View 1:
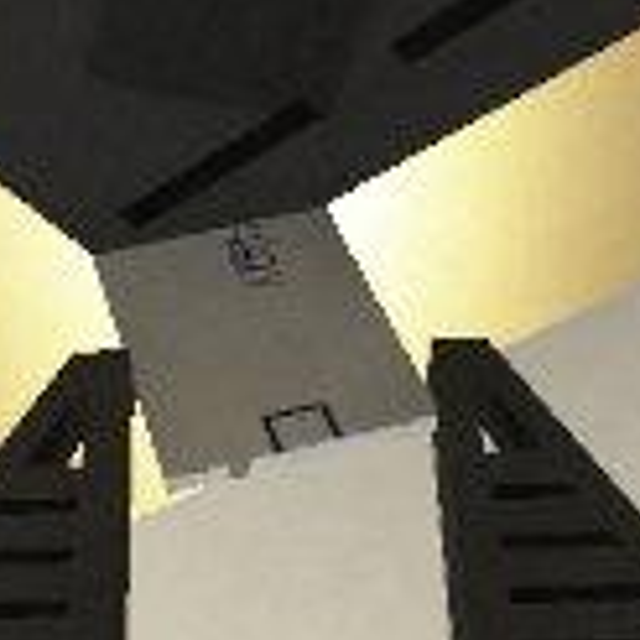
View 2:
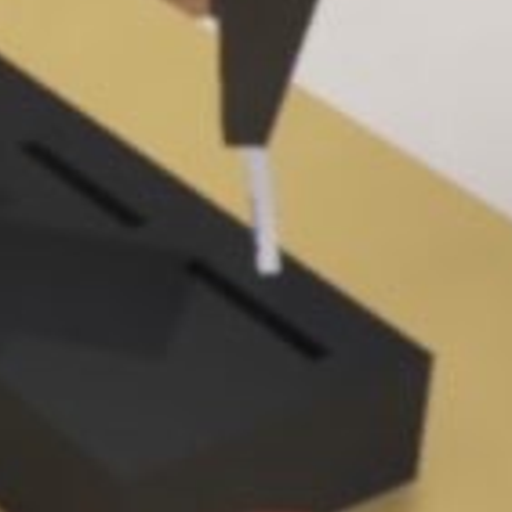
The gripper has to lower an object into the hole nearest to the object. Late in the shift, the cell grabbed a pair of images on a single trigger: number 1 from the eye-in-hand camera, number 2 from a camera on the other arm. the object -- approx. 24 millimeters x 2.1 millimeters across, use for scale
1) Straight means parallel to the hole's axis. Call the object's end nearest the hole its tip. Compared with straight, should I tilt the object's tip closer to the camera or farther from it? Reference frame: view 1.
Closer to the camera.
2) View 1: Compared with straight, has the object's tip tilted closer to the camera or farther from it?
Farther from the camera.
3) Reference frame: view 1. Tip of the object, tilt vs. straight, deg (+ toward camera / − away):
-11°
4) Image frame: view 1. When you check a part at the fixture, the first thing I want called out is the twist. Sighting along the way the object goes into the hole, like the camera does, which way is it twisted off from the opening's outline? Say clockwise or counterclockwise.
clockwise
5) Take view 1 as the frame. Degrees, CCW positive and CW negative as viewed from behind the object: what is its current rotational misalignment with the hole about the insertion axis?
-36°
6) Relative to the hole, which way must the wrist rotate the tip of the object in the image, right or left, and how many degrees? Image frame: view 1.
Right, 15 degrees
